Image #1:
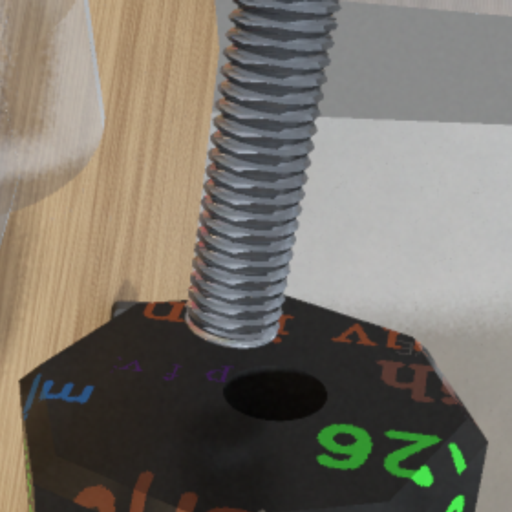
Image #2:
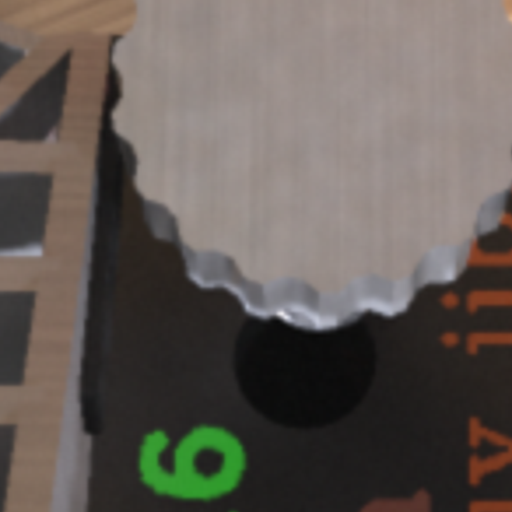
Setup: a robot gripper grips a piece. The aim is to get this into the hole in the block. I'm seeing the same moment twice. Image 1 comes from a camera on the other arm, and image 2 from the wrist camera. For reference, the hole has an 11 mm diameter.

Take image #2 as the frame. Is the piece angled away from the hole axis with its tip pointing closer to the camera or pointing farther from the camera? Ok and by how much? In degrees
7 deg farther
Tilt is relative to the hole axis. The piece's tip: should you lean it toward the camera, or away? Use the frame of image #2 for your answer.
toward
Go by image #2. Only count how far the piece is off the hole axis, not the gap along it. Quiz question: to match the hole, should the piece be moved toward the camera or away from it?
Toward it
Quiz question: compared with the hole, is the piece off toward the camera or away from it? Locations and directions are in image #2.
Away from it
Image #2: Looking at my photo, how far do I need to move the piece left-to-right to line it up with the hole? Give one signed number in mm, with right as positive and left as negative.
-3 mm
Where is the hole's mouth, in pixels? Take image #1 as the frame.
(275, 392)
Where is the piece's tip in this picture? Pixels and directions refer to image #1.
(230, 327)
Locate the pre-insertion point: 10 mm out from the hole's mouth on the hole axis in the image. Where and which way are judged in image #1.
(280, 307)
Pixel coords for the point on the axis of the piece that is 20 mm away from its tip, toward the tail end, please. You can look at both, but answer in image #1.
(262, 137)
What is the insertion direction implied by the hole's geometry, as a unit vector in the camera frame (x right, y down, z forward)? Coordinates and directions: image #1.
[-0.03, 0.80, 0.59]
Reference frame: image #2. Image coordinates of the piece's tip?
(319, 266)
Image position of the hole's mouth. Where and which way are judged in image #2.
(304, 358)
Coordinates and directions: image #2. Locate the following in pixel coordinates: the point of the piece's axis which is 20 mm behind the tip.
(320, 202)
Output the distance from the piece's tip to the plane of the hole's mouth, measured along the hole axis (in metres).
0.006
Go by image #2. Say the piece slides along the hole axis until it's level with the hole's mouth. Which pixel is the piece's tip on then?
(324, 292)
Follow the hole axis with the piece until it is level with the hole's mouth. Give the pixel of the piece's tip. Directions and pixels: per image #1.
(228, 379)
